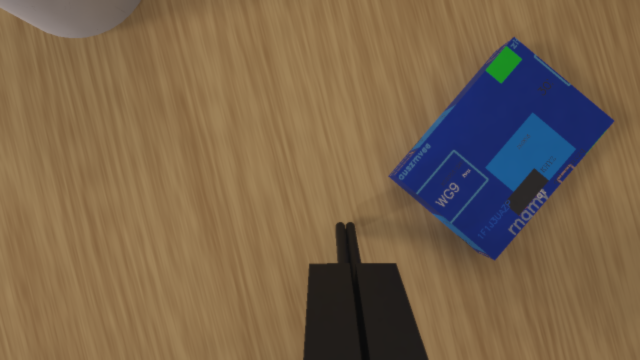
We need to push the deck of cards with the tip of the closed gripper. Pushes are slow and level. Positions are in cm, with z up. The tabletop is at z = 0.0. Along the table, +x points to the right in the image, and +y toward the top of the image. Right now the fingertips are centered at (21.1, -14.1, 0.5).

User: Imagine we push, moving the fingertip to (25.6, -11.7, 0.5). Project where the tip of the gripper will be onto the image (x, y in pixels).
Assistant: (438, 178)

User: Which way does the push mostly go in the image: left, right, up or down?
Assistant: right

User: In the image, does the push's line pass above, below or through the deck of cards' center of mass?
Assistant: Through it

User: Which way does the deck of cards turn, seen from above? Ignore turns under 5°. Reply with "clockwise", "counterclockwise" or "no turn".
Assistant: no turn
